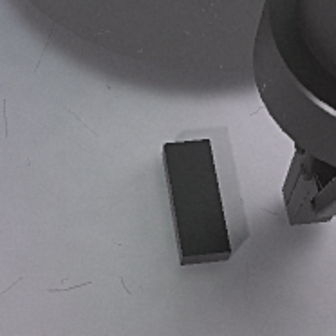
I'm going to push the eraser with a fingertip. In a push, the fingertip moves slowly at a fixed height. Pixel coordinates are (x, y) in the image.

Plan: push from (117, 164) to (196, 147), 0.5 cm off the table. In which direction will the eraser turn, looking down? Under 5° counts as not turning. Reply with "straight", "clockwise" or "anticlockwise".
clockwise
